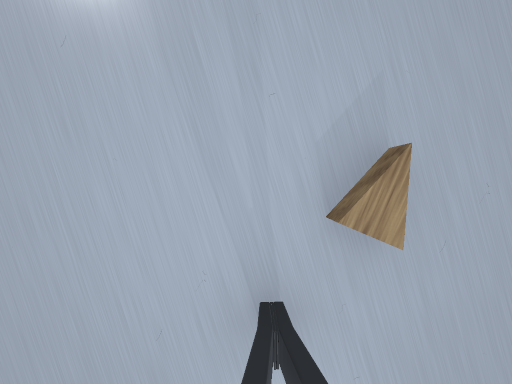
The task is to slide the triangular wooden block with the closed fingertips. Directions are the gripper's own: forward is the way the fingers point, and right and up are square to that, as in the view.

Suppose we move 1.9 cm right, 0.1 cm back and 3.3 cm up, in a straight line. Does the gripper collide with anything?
No.

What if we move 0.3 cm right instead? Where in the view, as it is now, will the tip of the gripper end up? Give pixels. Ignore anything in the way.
(276, 318)

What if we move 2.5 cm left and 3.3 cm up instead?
(221, 260)
